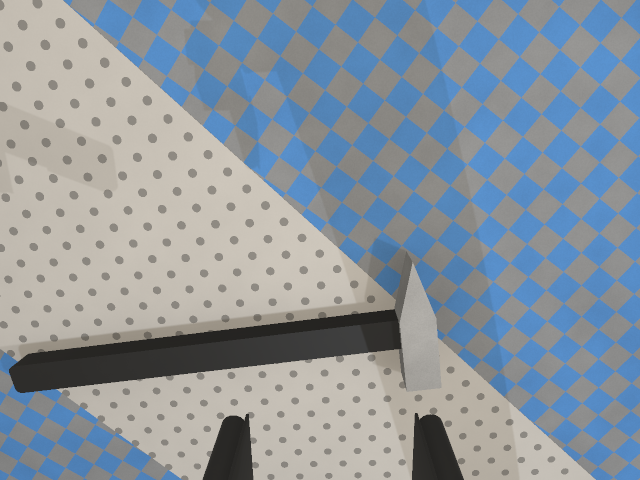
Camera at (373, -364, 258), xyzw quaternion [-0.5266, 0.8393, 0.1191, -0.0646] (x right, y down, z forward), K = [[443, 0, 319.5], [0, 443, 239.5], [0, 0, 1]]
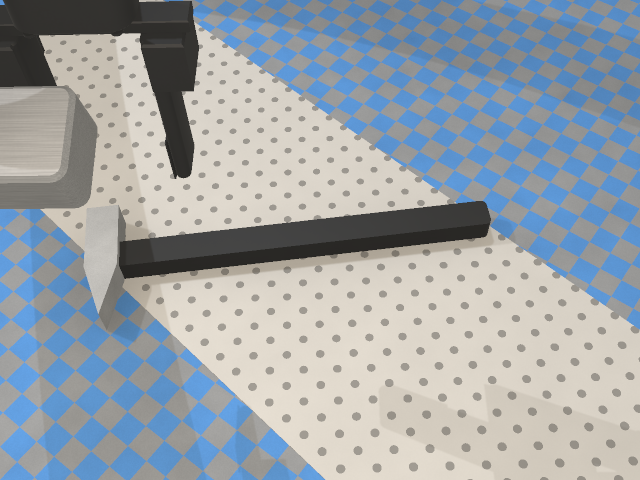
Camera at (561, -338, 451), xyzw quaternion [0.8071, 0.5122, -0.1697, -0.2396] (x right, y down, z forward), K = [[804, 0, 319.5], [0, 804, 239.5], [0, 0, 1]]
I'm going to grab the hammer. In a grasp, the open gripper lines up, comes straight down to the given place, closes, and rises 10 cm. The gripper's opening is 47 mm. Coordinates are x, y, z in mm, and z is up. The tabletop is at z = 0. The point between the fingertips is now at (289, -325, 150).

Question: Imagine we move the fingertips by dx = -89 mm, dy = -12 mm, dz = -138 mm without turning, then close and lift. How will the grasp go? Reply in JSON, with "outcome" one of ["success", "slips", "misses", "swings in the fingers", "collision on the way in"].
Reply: {"outcome": "success"}

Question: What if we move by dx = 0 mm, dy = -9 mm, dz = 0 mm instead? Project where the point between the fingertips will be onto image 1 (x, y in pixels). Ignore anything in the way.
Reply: (361, 436)

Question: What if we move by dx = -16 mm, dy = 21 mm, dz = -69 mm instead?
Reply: (303, 382)
